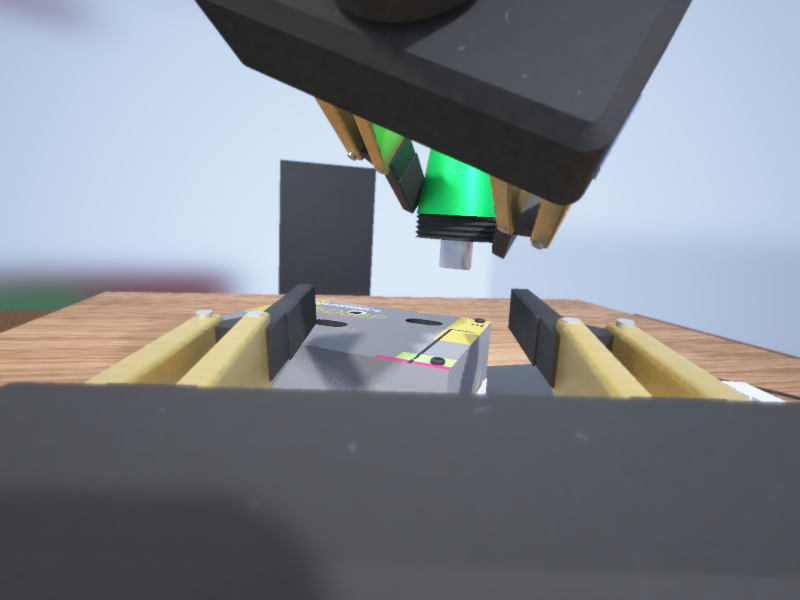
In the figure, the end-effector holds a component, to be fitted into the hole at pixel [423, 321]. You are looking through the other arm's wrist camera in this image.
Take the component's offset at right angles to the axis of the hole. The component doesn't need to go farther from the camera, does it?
No, it doesn't.

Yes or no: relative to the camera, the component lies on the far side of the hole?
Yes

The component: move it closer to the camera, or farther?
Closer

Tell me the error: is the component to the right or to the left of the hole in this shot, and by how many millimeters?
To the right, 14.1 millimeters
